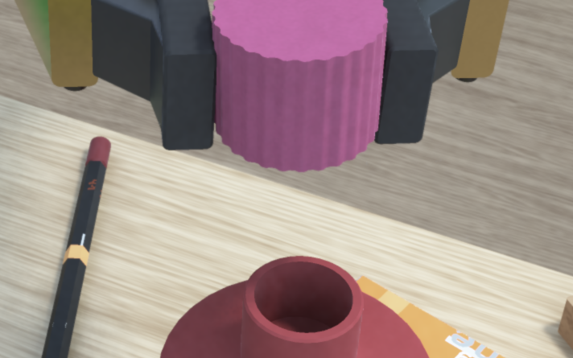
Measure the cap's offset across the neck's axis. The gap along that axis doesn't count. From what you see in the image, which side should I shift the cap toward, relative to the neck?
The right

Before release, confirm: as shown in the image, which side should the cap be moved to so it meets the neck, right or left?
Right

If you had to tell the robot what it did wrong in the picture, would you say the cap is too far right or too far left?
I'd say it's too far left.

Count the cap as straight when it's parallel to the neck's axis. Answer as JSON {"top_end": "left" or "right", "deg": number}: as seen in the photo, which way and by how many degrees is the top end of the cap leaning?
{"top_end": "left", "deg": 2}

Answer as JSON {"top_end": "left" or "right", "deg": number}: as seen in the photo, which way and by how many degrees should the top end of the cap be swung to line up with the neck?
{"top_end": "right", "deg": 2}

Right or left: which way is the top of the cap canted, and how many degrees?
Left, 2 degrees

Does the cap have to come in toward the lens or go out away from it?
in

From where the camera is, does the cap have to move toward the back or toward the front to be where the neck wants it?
front

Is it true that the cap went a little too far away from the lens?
Yes
